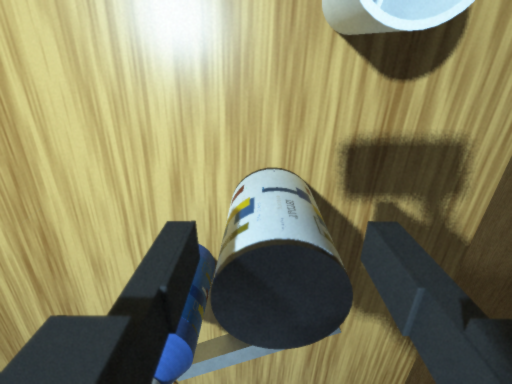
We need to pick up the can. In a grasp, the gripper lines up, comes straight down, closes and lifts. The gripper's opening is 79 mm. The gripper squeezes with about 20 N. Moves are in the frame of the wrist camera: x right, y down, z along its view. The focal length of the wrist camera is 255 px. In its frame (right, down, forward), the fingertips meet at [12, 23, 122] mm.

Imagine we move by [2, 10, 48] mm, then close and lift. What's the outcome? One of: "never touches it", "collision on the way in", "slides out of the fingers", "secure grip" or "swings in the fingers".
secure grip

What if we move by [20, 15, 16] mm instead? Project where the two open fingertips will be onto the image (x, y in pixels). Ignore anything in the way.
[242, 262] and [388, 263]

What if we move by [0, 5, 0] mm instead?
[199, 250] and [364, 251]

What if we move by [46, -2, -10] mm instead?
[297, 238] and [478, 239]

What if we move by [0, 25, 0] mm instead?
[198, 291] and [363, 292]
